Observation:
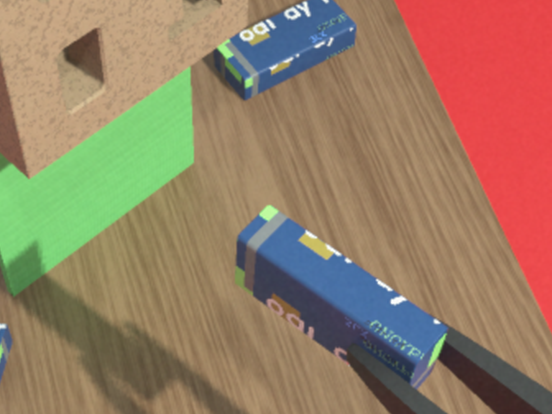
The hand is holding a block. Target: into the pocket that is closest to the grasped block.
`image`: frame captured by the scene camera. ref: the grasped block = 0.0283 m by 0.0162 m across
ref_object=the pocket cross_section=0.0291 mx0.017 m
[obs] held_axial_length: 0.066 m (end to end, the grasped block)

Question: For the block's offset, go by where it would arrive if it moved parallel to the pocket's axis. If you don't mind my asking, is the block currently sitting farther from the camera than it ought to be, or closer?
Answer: farther

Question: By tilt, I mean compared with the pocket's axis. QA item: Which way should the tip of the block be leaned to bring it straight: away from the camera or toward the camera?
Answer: The tip should be leaned 4° away from the camera.

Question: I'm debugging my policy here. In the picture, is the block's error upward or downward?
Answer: Downward

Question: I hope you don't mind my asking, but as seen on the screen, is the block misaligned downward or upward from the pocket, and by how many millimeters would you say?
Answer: Downward, 6.8 mm

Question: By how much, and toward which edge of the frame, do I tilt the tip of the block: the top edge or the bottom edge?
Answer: 5° toward the top edge

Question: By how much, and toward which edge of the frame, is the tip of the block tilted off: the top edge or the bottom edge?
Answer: 5° toward the bottom edge
